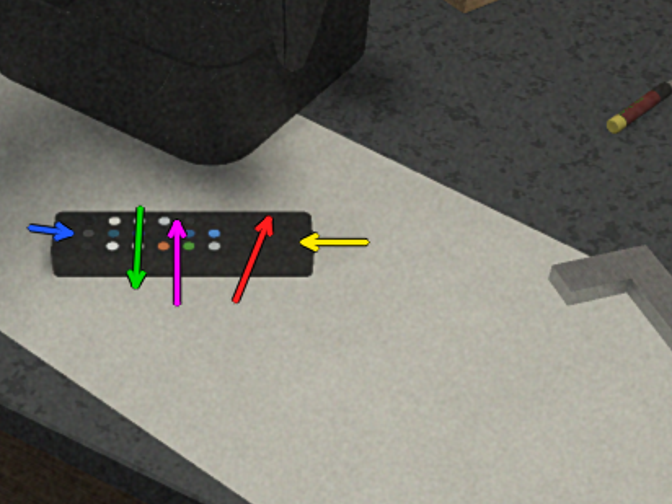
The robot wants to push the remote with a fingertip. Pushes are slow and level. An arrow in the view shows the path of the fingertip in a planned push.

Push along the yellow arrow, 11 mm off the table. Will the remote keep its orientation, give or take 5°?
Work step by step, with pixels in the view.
The push goes from (366, 242) to (303, 242).
In the view, it goes mostly left.
The center of mass is at (182, 243).
The push's line passes through the center of mass.
Pushing left, through the center of mass, slides it with almost no turn.
Answer: Yes.
